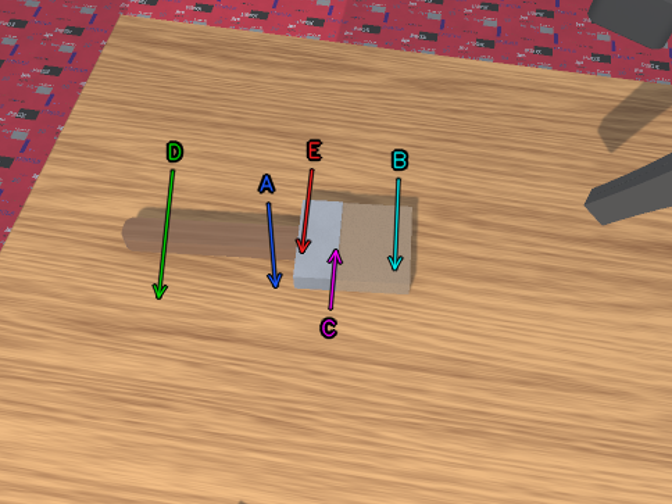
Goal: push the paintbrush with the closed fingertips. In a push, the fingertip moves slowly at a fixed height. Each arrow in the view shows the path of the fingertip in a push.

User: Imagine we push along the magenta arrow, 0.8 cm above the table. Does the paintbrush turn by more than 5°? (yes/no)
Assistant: yes

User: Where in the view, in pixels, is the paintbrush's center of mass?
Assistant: (303, 243)

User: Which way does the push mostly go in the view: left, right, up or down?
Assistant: up
